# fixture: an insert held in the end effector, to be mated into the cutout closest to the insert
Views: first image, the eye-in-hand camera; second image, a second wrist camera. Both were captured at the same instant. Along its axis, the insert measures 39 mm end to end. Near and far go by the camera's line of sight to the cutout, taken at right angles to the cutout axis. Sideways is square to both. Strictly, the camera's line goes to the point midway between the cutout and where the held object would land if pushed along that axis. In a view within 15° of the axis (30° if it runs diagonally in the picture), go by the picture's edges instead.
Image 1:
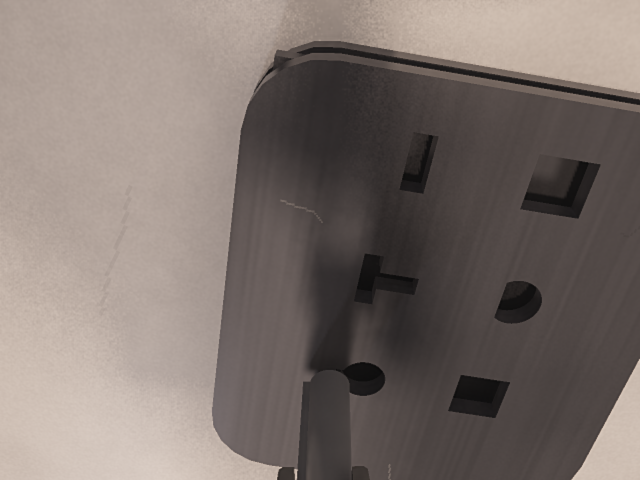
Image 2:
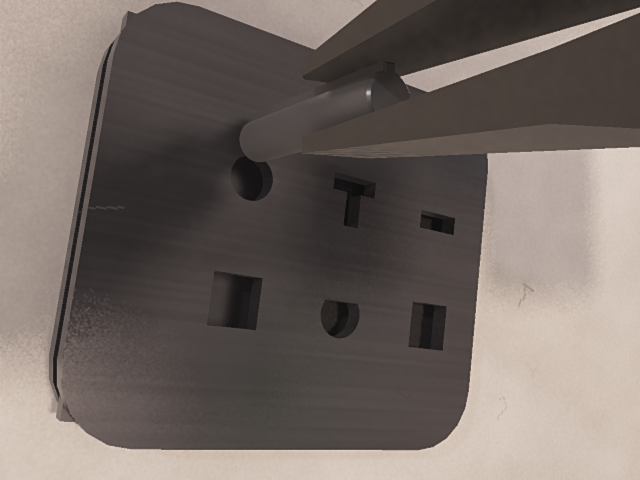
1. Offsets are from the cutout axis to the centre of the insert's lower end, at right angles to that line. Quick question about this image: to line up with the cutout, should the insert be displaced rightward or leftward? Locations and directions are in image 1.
It should be displaced rightward.
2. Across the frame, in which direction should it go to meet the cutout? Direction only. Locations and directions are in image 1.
right
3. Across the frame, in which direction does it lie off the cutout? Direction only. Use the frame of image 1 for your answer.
left
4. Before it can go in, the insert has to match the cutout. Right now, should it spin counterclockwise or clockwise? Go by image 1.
clockwise
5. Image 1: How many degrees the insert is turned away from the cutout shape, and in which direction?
10° counterclockwise
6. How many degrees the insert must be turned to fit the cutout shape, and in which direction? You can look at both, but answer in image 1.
10° clockwise
